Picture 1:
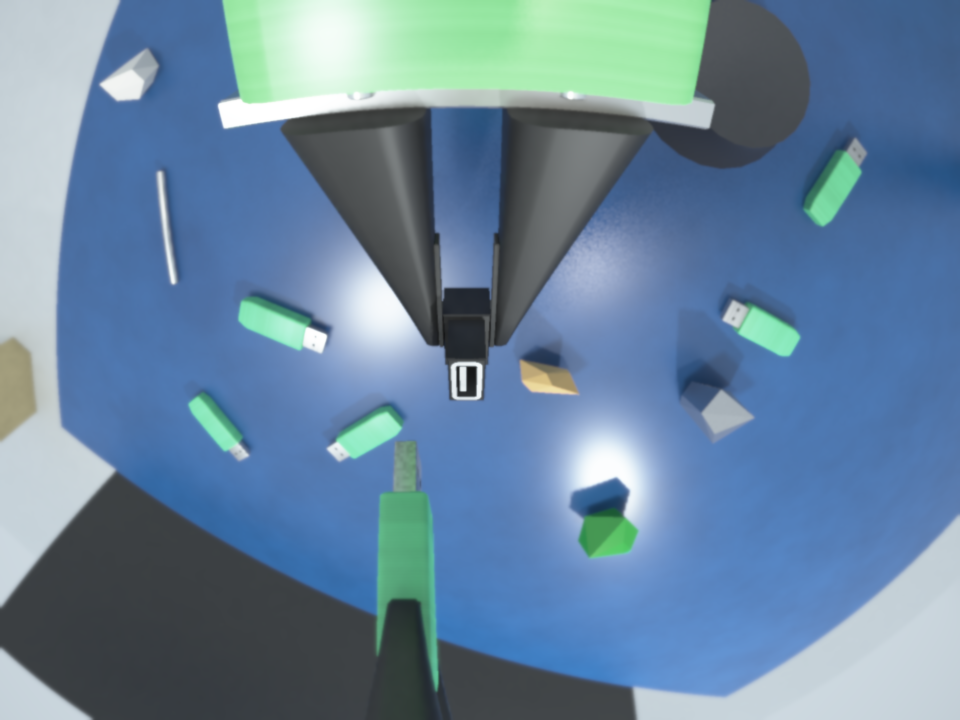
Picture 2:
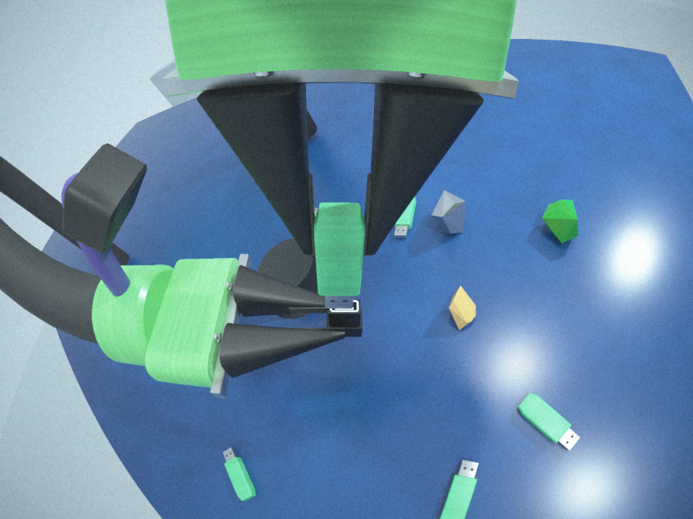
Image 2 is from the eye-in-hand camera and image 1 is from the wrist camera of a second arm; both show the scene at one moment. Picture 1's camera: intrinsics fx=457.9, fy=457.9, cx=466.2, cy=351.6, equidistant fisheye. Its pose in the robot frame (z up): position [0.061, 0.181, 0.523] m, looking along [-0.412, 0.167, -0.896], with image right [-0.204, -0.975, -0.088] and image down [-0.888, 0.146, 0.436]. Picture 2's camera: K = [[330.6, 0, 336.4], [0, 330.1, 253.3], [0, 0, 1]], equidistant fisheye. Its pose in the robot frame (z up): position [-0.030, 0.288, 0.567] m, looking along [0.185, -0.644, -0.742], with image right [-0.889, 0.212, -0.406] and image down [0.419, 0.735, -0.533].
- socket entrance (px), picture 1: (466, 381)
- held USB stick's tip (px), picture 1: (408, 453)
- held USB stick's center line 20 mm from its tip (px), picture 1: (408, 544)
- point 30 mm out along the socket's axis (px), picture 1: (466, 497)
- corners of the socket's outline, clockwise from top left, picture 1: (455, 365), (477, 365), (476, 397), (456, 397)
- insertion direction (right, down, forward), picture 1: [0.00, -0.75, 0.66]
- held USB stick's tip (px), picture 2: (338, 304)
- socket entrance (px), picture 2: (344, 306)
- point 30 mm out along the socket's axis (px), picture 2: (344, 270)
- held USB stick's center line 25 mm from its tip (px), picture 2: (339, 266)
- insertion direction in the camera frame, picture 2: [0.02, 0.66, 0.75]
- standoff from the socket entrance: 21.2 mm
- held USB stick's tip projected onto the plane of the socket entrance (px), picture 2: (339, 327)
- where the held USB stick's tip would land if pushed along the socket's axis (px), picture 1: (415, 375)
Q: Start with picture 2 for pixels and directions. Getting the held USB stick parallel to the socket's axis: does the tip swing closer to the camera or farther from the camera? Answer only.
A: farther
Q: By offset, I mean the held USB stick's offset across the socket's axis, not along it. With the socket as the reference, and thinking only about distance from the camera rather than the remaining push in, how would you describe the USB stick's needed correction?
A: Further from the camera
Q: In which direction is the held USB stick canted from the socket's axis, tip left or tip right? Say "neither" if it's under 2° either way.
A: neither
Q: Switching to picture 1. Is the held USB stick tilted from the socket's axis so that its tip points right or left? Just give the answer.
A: left
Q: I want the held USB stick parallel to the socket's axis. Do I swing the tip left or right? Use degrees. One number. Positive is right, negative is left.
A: 3
